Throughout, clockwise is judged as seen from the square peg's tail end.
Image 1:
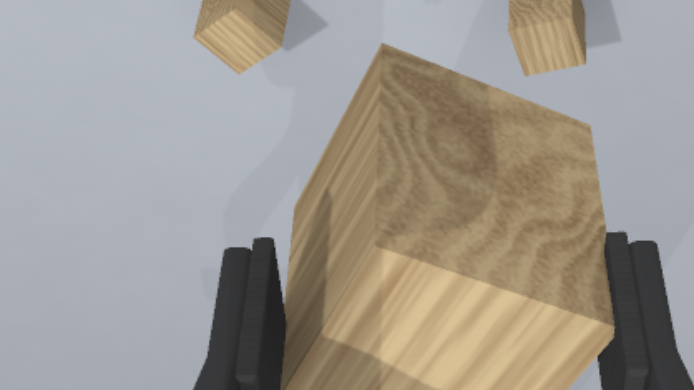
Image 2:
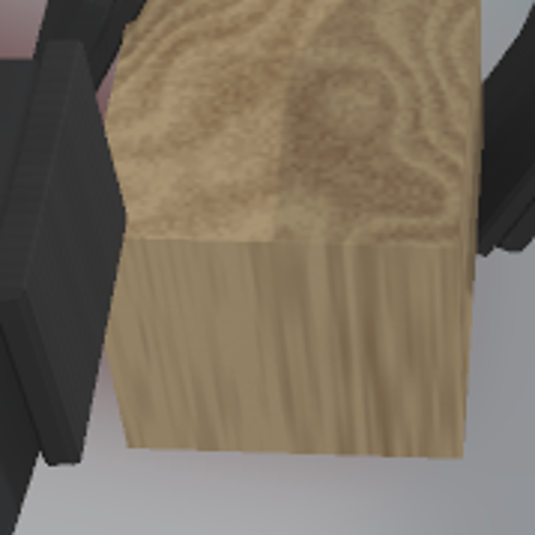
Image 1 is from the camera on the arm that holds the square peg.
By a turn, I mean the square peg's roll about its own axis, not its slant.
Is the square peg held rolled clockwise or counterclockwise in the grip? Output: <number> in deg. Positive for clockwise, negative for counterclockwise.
27
